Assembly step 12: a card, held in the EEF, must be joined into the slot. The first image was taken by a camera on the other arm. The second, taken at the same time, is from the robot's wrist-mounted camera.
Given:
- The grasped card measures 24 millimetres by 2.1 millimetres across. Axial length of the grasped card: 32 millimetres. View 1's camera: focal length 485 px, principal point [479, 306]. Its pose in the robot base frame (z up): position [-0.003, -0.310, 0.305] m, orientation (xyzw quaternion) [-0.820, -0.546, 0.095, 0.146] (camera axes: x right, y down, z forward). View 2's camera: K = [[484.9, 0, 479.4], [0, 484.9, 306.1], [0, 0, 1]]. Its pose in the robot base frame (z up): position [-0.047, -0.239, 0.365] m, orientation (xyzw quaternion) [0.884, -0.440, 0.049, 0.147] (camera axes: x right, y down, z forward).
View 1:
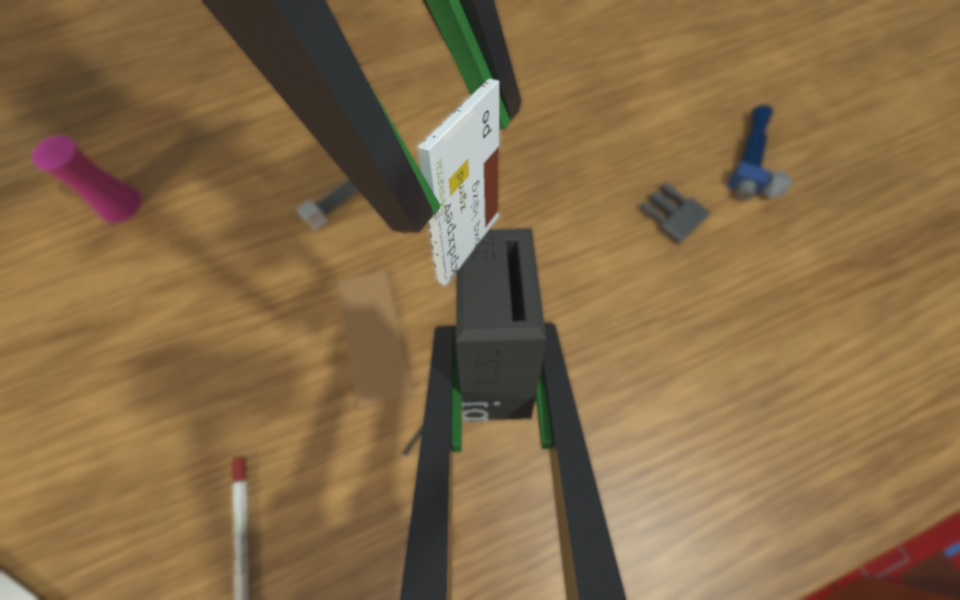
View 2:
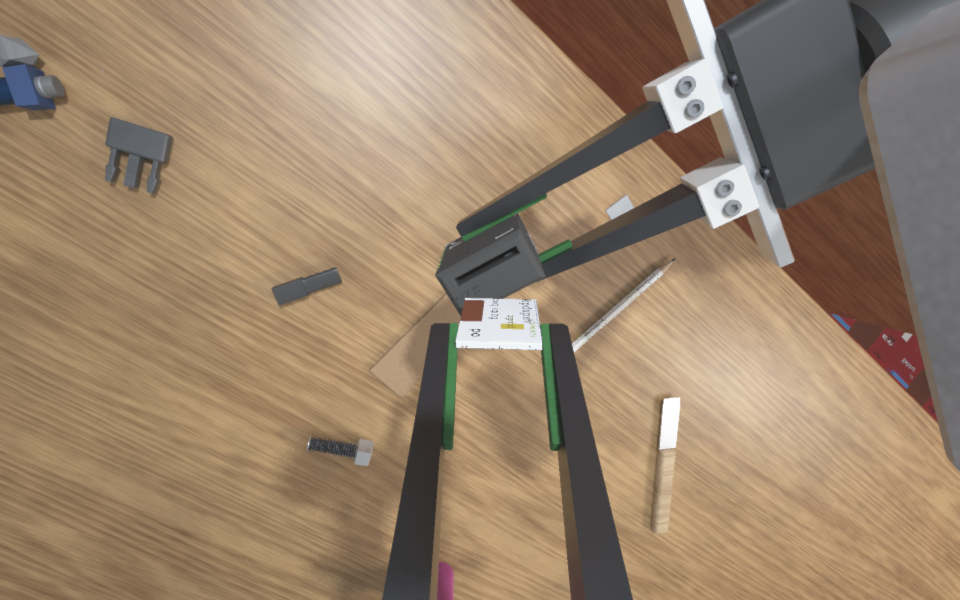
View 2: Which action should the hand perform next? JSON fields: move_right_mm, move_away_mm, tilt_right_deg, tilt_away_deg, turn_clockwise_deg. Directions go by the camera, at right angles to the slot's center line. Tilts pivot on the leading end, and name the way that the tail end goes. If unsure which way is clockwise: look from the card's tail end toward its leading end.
{"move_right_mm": -4.8, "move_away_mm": -9.3, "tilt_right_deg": 2, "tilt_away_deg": -2, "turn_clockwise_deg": -30}
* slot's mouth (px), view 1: [515, 276]
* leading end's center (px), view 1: [469, 248]
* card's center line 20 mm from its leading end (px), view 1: [464, 171]
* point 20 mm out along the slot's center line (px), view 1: [519, 213]
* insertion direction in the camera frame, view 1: [0.01, 0.59, 0.81]
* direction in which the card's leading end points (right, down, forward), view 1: [0.03, 0.63, 0.78]
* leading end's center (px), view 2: [500, 301]
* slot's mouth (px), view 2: [486, 266]
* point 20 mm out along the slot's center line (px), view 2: [485, 285]
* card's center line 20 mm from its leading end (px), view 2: [499, 327]
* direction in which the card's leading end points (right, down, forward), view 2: [0.06, -0.40, 0.92]
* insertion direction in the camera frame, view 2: [0.02, -0.37, 0.93]
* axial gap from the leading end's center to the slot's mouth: 10.1 mm
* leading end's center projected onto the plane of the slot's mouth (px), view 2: [500, 291]
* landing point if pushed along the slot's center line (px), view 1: [470, 277]
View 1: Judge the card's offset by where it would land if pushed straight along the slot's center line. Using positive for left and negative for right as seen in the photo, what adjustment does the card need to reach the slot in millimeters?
-10.5 mm
